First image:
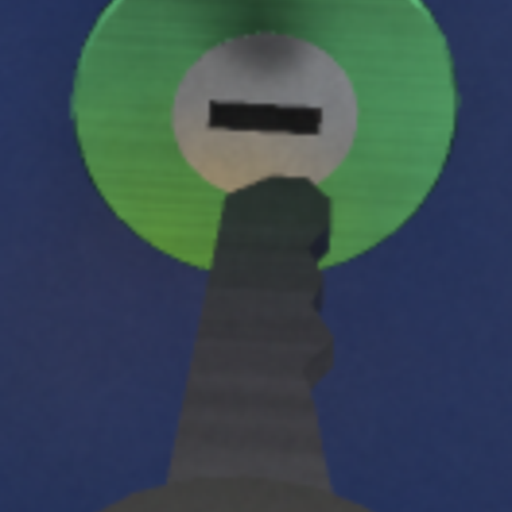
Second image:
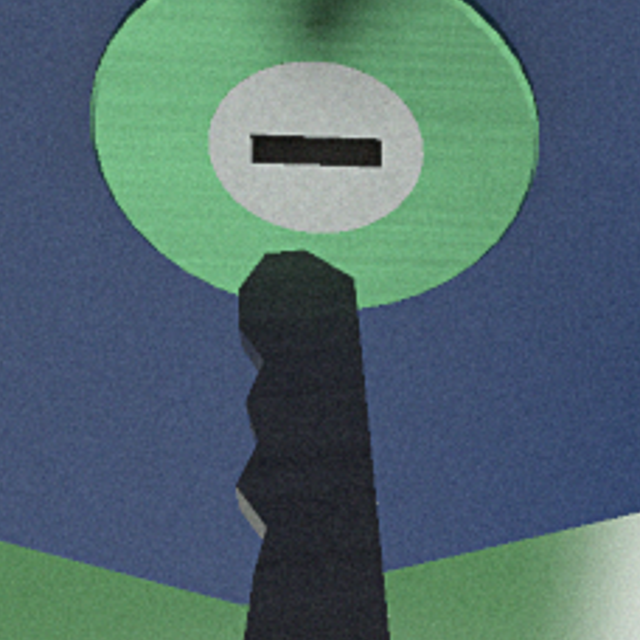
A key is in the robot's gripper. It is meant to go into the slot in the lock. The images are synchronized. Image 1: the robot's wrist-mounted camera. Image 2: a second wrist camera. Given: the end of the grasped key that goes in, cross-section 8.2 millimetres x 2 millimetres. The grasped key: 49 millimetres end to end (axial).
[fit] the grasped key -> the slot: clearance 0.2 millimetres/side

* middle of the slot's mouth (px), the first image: [265, 117]
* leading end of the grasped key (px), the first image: [288, 188]
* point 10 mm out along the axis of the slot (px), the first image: [268, 180]
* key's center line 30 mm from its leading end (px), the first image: [254, 483]
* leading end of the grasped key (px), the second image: [287, 263]
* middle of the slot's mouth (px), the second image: [316, 150]
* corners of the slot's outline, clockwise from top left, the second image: [250, 133], [381, 138], [381, 167], [251, 162]
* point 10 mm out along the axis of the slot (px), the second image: [309, 251]
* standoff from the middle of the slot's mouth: 11.1 mm
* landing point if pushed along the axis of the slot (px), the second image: [296, 150]
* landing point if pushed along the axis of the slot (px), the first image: [282, 118]

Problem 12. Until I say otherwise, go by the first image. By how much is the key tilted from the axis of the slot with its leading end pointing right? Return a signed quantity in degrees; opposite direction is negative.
6

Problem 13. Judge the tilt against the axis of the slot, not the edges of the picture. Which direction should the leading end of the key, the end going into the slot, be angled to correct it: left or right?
left

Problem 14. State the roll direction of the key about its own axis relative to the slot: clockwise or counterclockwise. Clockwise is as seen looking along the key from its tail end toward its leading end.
counterclockwise

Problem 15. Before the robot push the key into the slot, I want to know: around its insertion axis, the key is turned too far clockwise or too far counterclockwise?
Too far counterclockwise

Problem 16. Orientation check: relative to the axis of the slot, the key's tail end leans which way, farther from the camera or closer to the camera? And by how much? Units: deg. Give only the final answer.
closer, 1°

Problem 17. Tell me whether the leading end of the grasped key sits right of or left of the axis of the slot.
right

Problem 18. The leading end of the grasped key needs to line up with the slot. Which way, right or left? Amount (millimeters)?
left, 1.3 mm

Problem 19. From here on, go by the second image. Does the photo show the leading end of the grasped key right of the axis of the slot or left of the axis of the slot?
left
